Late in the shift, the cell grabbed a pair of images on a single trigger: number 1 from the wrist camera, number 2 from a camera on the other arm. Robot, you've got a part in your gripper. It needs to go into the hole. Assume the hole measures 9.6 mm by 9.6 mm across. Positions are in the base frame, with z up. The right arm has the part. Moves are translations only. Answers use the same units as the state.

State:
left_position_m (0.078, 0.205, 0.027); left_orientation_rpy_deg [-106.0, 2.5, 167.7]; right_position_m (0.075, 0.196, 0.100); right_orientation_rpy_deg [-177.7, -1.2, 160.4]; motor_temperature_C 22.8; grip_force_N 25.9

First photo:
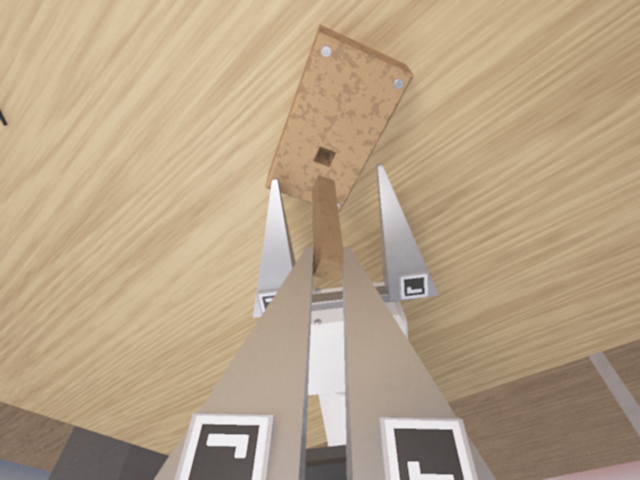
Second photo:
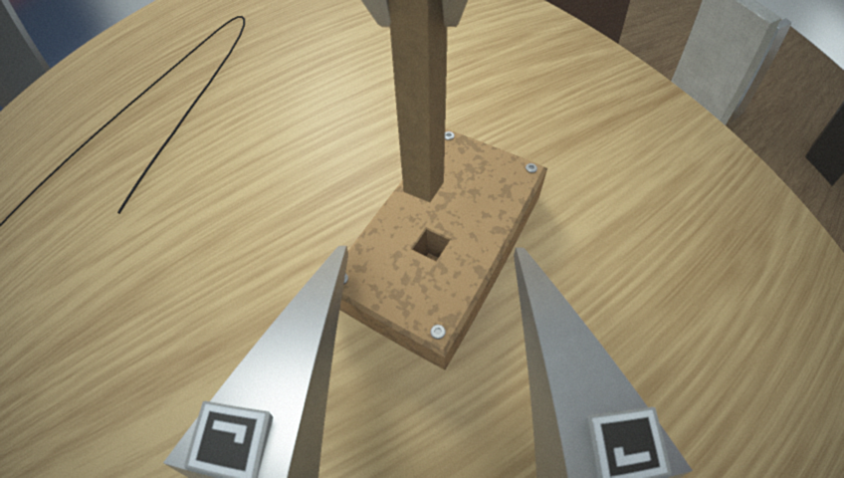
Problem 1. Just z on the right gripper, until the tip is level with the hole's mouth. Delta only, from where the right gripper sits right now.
(0.000, 0.000, -0.030)

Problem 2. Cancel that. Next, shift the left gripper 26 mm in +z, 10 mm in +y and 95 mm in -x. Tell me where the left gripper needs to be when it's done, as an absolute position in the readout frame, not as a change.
(-0.017, 0.215, 0.053)

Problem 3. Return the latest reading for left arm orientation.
[-106.0, 2.5, 167.7]
